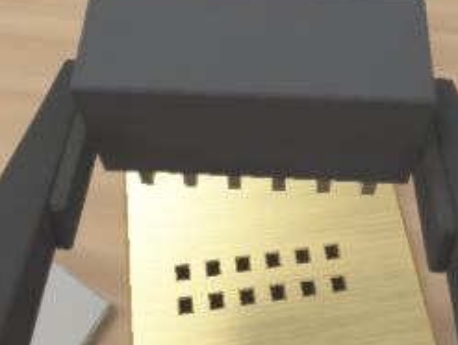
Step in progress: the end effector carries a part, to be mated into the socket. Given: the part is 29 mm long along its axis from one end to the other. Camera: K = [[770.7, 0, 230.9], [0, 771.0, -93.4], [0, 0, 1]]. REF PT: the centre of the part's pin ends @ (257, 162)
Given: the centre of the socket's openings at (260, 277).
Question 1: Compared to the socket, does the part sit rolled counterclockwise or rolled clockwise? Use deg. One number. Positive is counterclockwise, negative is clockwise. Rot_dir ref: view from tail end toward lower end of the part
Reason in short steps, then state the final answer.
Across its lower end, its midline runs from (145, 157) to (372, 167)
Matched to the socket, that would run from (144, 178) to (369, 146)
So it's rolled about 11° clockwise
Final answer: -11

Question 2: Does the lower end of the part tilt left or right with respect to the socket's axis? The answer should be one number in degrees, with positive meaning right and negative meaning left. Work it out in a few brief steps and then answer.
Lower end at (257, 162)
20 mm back along its center line: (254, 83)
If it were straight, that would be at (259, 80)
The difference has a component of 4.9 px left
At about 10.14 px/mm, that's 4.9 / 10.14 = 0.5 mm
Its tail end leans asin(0.5 / 20) = 1° that way, so its lower end points right
Final answer: 1

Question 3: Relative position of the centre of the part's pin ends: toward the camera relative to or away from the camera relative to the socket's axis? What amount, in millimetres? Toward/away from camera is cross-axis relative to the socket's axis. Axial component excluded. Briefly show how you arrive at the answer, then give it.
Lower end at (257, 162), socket at (260, 277)
Gap along the axis ≈ 48.1 mm
Pushed straight in, it lands at (254, 278)
Its miss has a component of 1.6 px toward the camera
Scale that way ≈ 6.46 px/mm
Offset = 1.6 / 6.46 = 0.2 mm
Final answer: Toward, 0.2 mm

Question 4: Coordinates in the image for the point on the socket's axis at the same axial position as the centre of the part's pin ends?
(265, 160)
